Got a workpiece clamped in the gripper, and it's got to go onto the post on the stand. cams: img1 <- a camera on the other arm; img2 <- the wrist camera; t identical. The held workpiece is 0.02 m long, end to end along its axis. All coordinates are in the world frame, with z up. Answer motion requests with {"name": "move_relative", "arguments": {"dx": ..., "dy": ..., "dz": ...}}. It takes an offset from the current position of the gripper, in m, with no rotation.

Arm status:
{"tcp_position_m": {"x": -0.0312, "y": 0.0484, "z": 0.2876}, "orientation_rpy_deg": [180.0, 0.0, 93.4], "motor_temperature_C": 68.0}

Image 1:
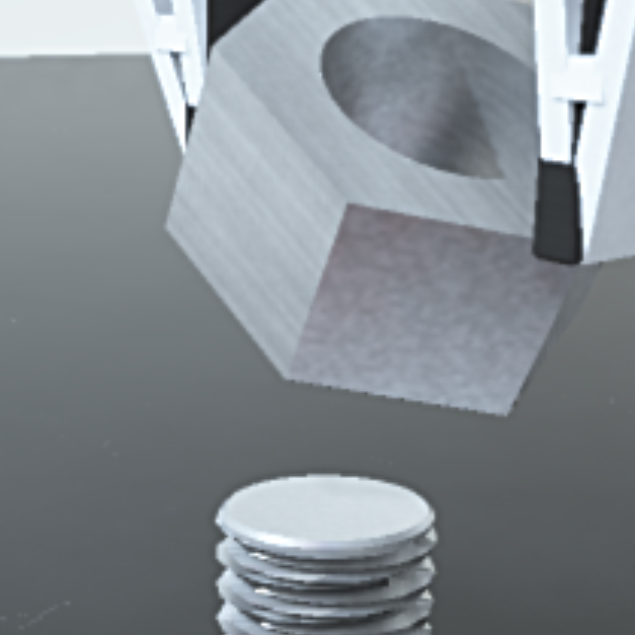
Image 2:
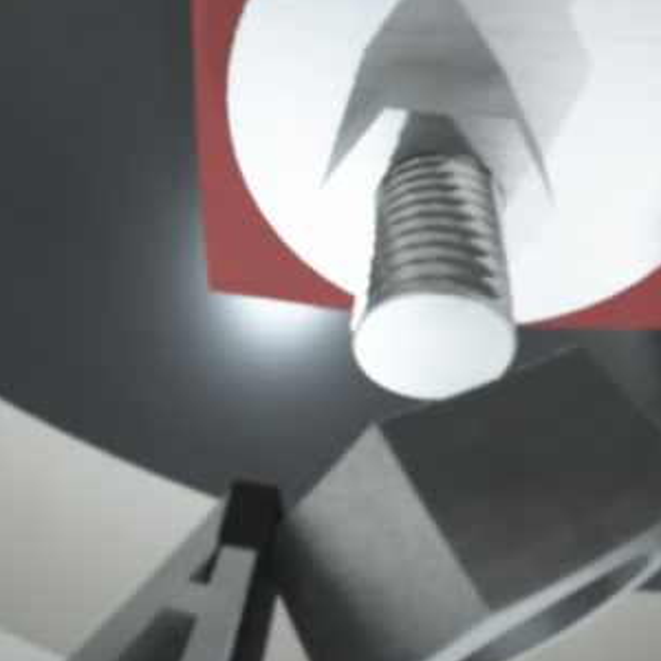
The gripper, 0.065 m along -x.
{"name": "move_relative", "arguments": {"dx": -0.0650, "dy": 0.0000, "dz": 0.0000}}
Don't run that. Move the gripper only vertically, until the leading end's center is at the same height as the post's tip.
{"name": "move_relative", "arguments": {"dx": 0.0000, "dy": 0.0000, "dz": -0.0249}}
